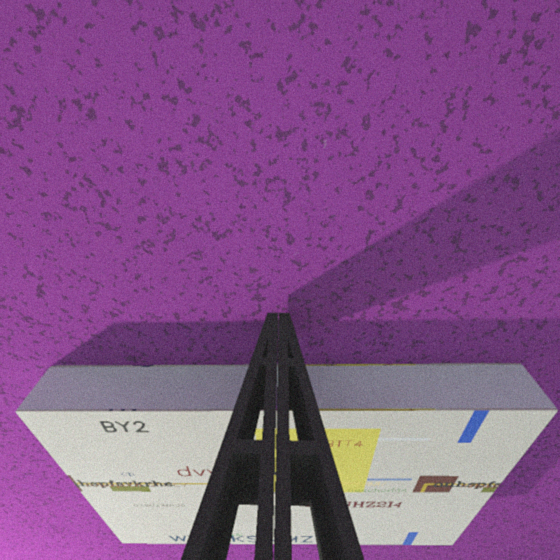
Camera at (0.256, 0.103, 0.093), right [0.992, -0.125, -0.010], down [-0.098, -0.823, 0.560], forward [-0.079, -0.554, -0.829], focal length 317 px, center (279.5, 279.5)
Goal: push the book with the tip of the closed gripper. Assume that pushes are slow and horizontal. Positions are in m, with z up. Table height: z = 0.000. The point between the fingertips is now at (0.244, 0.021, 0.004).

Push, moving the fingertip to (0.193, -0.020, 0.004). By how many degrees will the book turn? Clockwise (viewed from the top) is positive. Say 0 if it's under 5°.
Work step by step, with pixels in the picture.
The push goes from (278, 330) to (180, 404).
In the picture, it goes mostly left.
The center of mass is at (284, 469). Projected to the push's height, it's at (284, 456).
The push's line passes above the center of mass.
Pushing left, above the center of mass, turns it counterclockwise.
Answer: -18
